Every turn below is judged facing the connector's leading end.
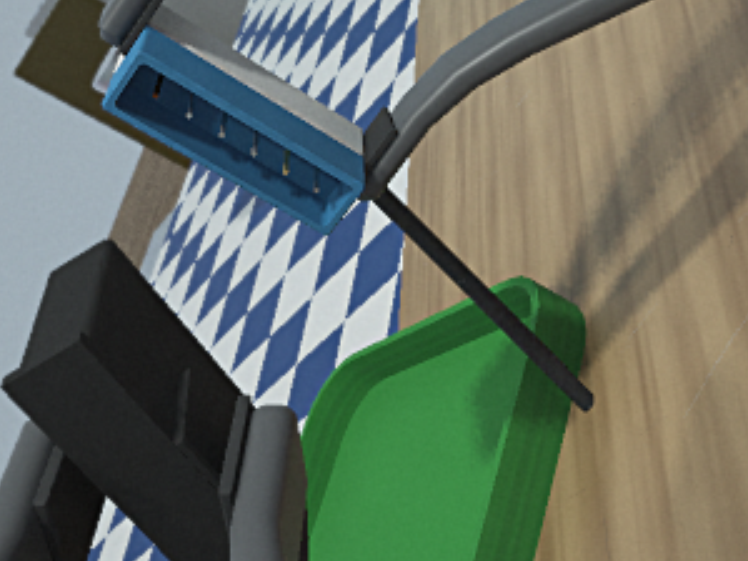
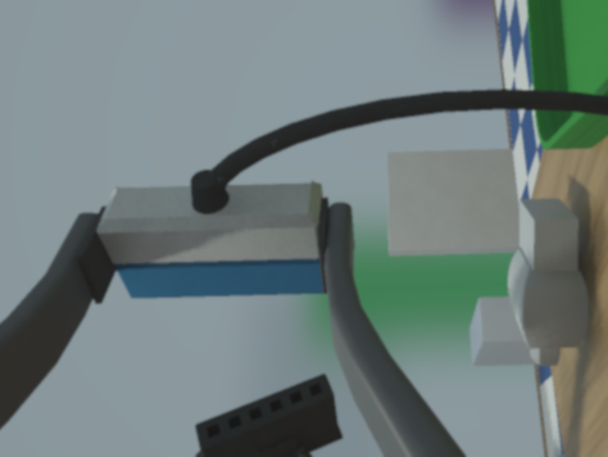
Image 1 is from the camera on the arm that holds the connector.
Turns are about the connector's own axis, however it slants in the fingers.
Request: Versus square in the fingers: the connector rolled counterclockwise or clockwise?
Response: clockwise
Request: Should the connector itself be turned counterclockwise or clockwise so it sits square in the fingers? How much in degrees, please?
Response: counterclockwise, 27.3°
